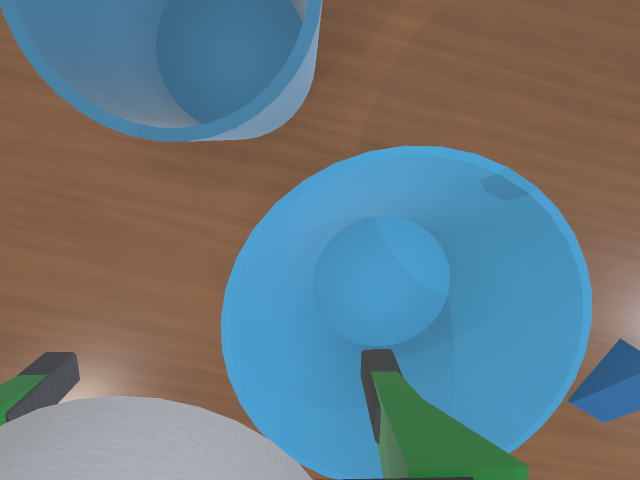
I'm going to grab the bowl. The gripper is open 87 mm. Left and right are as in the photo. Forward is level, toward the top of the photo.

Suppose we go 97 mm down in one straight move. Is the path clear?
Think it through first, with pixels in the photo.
Path of the gripper's tip: [221, 365] to [257, 268]
Height above the table: 97 mm to 0 mm
After 90 mm, the body of the gripper hits the bowl at [225, 293].
Answer: No
